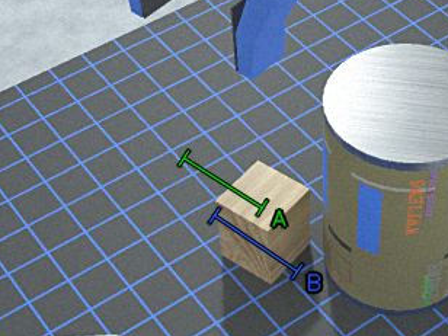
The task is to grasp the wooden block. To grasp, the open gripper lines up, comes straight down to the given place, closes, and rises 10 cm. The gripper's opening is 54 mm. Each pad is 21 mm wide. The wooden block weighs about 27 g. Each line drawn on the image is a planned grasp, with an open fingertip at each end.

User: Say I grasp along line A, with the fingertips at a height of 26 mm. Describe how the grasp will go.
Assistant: A finger hits the wooden block on the way in.
